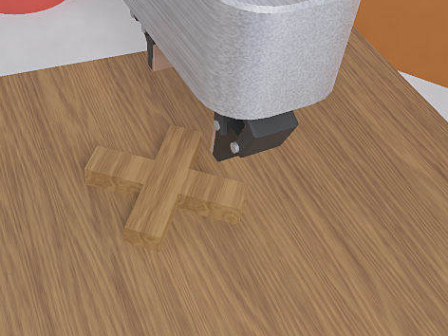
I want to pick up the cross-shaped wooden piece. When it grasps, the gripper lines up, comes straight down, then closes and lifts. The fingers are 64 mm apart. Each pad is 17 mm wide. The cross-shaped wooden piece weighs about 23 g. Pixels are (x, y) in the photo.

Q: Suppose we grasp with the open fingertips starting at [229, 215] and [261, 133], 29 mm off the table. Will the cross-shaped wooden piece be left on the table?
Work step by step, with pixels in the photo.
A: Way in: clear.
Between the pads: nothing. They close 16 mm short of it.
Answer: Yes
